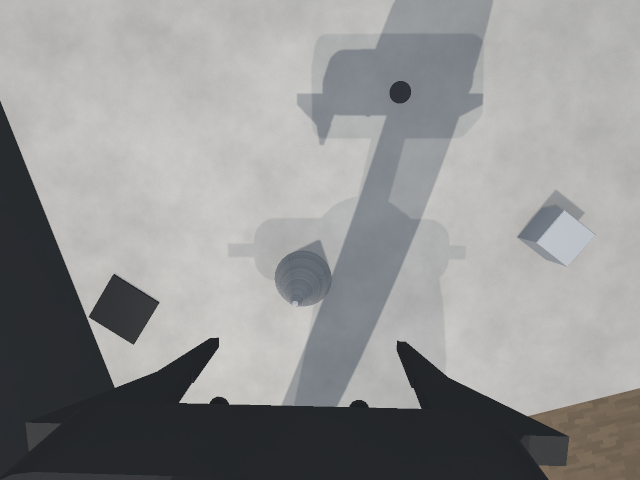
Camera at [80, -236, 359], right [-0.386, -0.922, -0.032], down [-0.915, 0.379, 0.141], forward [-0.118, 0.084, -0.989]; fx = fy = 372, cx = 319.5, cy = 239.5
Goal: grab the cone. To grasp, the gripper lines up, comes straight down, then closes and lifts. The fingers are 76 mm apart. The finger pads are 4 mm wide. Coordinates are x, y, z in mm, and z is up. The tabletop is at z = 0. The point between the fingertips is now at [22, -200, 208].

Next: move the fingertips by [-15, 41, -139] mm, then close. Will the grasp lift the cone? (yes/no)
no

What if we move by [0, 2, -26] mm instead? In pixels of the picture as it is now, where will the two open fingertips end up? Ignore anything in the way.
[230, 322] and [382, 324]

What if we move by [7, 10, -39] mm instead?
[218, 307] and [361, 309]
